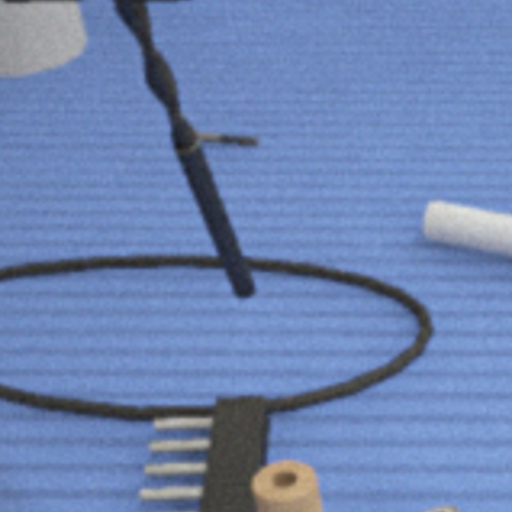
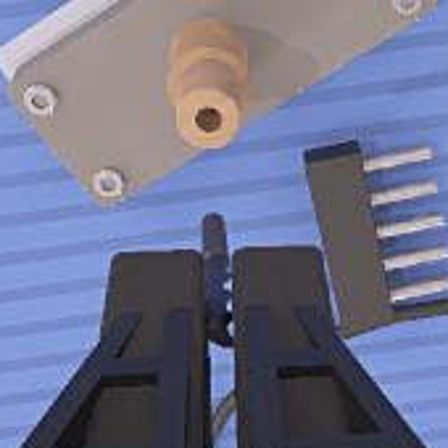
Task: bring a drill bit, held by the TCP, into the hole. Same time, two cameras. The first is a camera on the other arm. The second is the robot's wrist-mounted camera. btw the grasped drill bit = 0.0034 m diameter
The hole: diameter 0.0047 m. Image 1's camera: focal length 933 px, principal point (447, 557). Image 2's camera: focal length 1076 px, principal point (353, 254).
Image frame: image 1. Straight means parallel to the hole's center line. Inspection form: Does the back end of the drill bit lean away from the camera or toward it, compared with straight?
The back end leans 15.7° toward the camera.
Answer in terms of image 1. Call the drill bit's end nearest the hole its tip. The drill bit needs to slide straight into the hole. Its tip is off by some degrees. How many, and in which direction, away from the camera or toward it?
15.7 degrees, away from the camera.
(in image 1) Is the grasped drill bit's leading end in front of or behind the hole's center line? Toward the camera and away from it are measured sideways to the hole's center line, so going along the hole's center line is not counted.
behind
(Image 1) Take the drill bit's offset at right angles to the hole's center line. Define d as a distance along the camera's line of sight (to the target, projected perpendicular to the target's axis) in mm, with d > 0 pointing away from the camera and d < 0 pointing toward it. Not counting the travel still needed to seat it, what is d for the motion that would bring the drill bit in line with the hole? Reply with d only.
-1.8
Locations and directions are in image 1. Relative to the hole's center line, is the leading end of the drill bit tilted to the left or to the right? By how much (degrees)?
8.0° right
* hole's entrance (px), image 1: (283, 479)
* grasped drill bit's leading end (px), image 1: (245, 292)
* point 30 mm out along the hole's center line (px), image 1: (251, 323)
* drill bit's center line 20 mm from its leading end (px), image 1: (200, 180)
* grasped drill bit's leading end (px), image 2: (213, 223)
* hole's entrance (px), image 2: (208, 119)
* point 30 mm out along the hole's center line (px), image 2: (208, 200)
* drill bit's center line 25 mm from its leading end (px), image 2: (215, 262)
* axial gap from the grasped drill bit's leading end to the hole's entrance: 34.2 mm
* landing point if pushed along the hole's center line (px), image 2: (212, 129)
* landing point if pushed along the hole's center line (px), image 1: (283, 472)
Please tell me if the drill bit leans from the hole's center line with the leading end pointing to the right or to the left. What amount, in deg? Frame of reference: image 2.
0.6° left
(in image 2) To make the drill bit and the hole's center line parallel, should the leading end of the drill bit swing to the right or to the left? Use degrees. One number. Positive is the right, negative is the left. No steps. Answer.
+0.6
